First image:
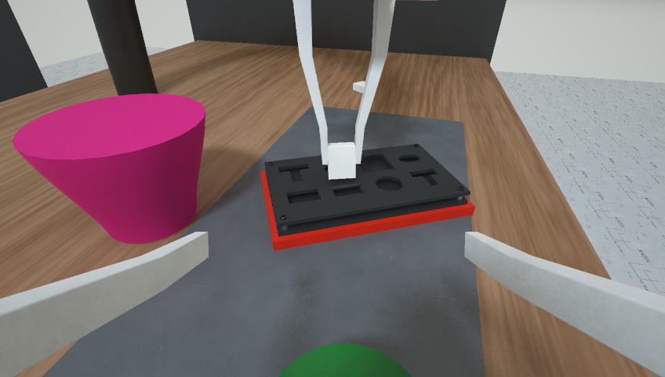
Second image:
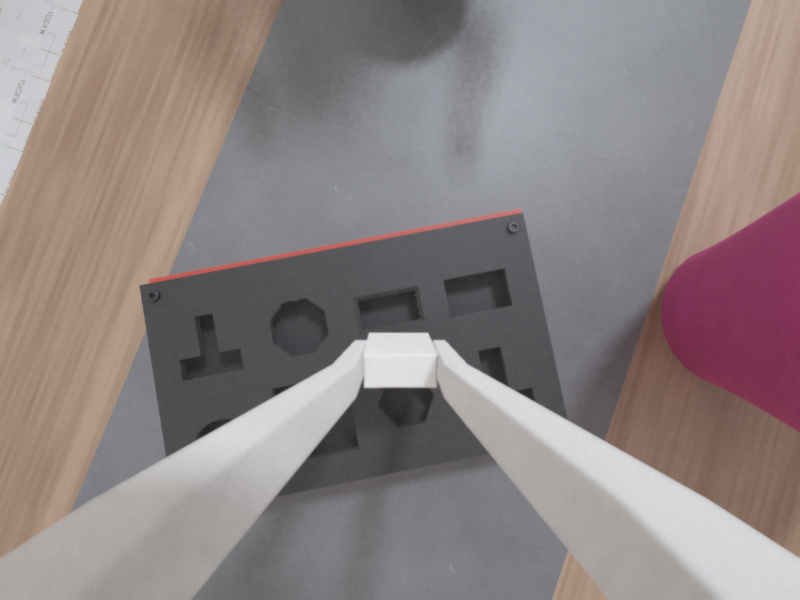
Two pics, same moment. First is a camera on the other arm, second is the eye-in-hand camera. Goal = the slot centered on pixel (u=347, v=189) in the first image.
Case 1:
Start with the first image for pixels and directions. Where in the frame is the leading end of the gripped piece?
x=341, y=177
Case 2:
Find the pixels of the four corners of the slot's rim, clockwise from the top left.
x=331, y=187, x=359, y=183, x=363, y=191, x=335, y=195
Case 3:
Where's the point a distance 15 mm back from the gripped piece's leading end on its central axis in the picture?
x=341, y=160
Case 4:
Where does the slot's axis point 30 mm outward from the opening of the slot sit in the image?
x=348, y=157
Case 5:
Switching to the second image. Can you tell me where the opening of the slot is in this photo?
x=388, y=310
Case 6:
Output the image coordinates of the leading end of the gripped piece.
x=398, y=345
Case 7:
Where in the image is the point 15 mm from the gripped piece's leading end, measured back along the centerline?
x=399, y=357
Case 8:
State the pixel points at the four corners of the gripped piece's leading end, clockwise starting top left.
x=370, y=334, x=425, y=333, x=425, y=357, x=371, y=357
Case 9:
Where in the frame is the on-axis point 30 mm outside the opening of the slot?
x=386, y=308
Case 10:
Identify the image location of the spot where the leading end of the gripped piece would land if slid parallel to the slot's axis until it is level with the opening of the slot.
x=398, y=345
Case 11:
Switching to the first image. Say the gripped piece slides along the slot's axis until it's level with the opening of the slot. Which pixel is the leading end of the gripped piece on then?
x=341, y=180
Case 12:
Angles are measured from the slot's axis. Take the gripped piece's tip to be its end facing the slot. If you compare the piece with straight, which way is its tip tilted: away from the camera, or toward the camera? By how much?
Toward the camera, 11 degrees
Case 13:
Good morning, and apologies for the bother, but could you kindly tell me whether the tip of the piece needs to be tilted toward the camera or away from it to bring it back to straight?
Away
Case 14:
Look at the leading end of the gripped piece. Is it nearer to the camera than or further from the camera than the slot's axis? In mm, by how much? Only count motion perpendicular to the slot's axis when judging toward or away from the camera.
13.6 mm further
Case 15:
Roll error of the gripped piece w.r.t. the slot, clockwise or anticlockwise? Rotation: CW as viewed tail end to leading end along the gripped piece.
clockwise
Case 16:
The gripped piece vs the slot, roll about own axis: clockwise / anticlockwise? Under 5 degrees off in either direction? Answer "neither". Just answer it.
clockwise
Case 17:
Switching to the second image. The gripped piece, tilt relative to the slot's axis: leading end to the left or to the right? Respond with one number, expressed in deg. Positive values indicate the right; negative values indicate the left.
-1
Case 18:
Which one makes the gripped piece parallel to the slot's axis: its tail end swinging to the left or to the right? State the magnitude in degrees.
1 degree left
